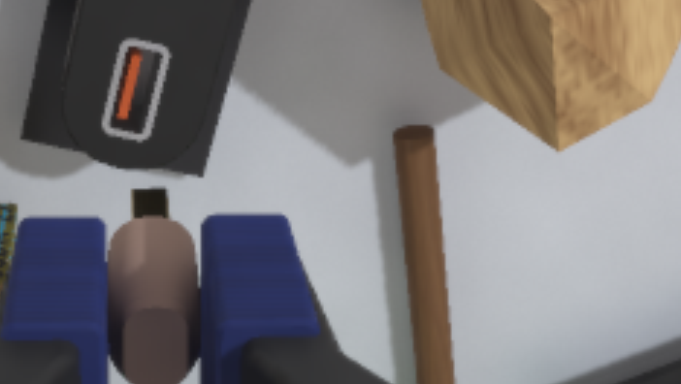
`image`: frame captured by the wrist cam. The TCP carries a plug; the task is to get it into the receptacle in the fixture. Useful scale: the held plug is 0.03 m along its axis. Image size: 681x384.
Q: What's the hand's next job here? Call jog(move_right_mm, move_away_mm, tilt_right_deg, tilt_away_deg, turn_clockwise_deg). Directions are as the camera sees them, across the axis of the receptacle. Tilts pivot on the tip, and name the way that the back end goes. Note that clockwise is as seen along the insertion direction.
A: jog(-0.9, -7.9, 0, 0, 14)

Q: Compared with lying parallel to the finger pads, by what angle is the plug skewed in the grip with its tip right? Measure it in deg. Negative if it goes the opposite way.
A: 0
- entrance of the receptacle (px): (135, 90)
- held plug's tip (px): (149, 231)
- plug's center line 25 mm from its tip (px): (154, 328)
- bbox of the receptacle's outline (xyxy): [108, 44, 163, 134]
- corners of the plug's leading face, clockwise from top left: (130, 187), (167, 187), (167, 274), (131, 274)
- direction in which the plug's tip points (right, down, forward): [-0.01, -0.45, 0.89]
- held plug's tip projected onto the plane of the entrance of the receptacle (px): (144, 141)
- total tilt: 0°
